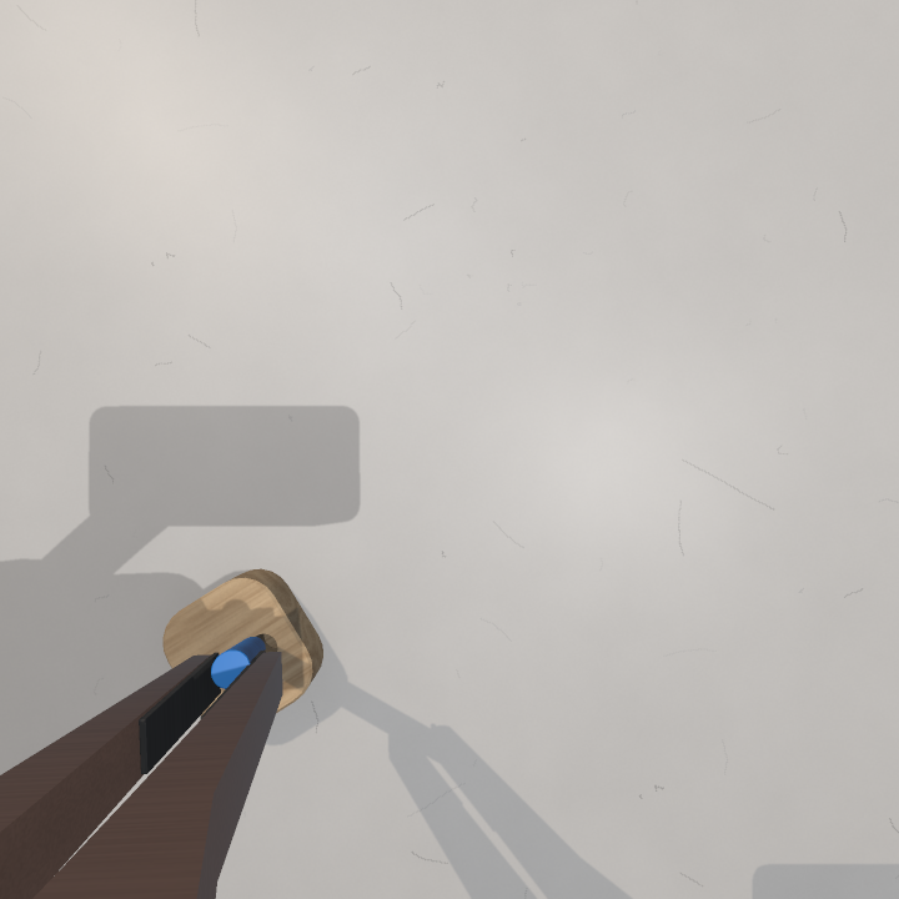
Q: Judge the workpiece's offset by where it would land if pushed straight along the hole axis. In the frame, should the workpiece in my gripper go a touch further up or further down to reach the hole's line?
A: down
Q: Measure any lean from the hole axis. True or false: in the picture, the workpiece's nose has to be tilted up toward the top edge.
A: True
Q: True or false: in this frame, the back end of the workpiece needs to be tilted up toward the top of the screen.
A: False
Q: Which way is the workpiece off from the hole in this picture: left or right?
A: left
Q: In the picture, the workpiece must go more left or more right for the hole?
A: More right
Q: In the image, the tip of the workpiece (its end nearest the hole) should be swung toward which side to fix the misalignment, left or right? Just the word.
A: right
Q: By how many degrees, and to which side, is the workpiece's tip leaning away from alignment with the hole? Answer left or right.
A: 15 degrees, left
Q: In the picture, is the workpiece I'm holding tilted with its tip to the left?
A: Yes
